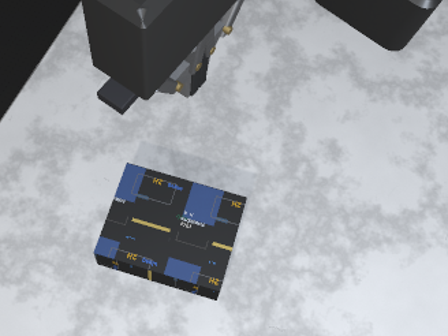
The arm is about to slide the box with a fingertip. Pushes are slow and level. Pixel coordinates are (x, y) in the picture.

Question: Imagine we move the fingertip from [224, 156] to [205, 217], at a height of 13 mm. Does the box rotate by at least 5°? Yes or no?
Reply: Yes
